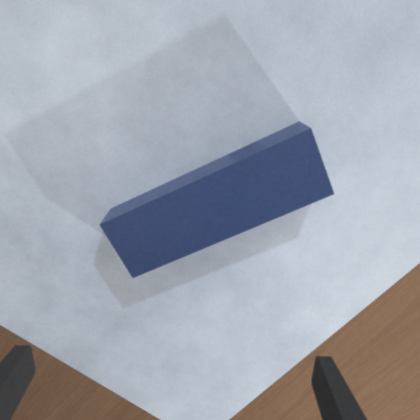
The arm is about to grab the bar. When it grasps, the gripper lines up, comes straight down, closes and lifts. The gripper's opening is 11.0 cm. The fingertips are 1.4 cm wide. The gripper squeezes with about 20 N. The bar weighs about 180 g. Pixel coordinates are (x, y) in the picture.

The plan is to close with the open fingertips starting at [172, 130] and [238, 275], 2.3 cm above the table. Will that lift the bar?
Yes.
